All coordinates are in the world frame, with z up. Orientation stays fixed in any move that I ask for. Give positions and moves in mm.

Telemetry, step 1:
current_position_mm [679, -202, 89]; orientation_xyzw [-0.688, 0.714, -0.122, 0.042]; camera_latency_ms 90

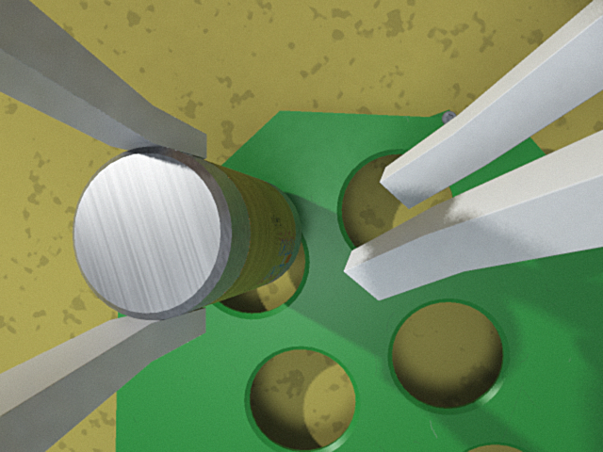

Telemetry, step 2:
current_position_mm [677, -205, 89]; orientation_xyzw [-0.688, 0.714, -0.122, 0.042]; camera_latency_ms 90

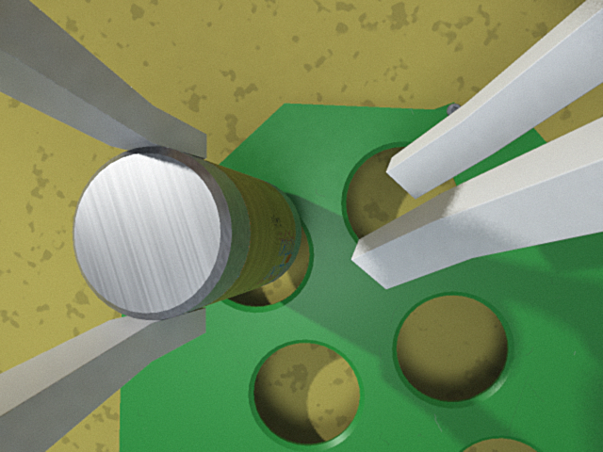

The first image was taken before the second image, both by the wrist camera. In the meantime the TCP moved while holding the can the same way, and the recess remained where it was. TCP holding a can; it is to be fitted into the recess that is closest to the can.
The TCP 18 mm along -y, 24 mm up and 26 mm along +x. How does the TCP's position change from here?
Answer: [26, -18, 24]
